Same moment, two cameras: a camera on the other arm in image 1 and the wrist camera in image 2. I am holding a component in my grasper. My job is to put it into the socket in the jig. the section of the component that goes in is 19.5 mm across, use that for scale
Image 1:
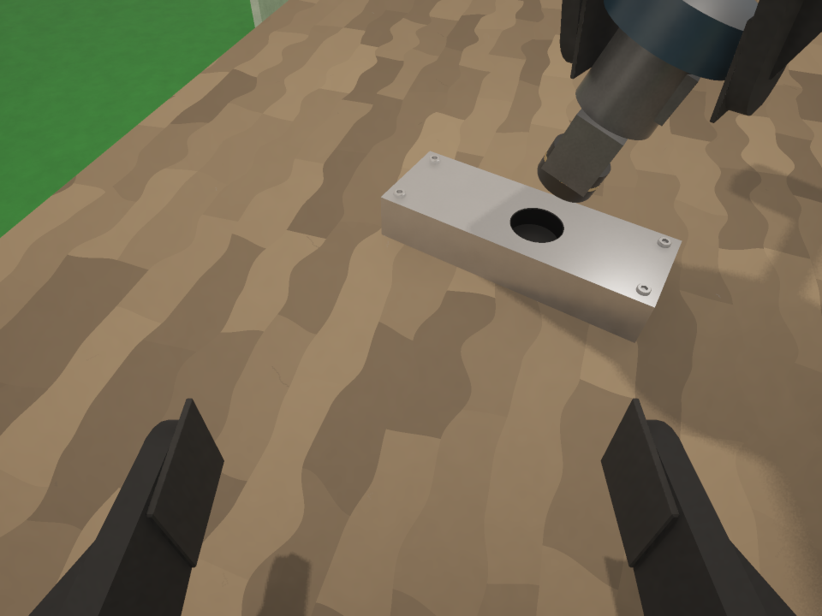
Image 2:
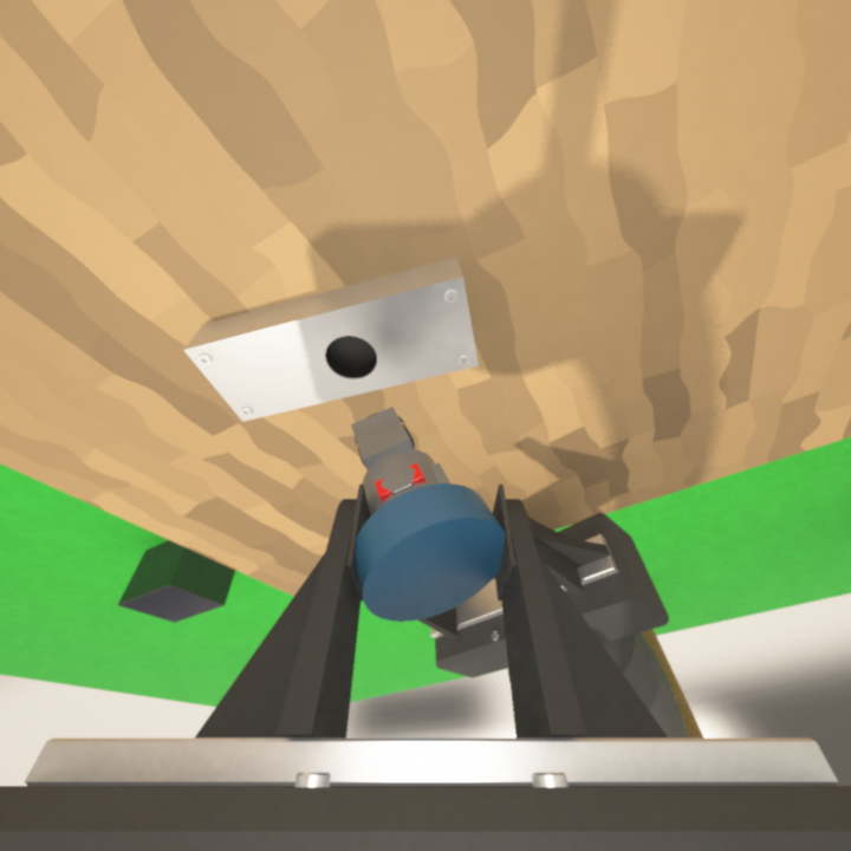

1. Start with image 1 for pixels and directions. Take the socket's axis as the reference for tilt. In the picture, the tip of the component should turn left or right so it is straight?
right
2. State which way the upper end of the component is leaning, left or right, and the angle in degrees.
Right, 17.7 degrees
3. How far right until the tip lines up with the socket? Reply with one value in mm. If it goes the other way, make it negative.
-4.9
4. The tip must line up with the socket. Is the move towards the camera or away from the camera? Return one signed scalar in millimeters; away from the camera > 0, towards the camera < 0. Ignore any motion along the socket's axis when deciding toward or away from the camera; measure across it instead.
16.1
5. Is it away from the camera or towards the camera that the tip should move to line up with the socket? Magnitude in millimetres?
away, 16.1 mm
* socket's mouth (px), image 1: [536, 224]
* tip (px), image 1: [563, 181]
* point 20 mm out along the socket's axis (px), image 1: [548, 181]
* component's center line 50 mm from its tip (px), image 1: [670, 33]
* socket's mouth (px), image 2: [351, 358]
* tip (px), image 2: [380, 433]
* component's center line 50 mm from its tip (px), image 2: [424, 537]
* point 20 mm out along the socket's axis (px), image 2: [347, 388]
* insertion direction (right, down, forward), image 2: [-0.08, -0.69, 0.72]
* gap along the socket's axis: 31.9 mm
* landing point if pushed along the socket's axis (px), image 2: [382, 381]
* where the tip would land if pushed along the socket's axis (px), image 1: [542, 254]
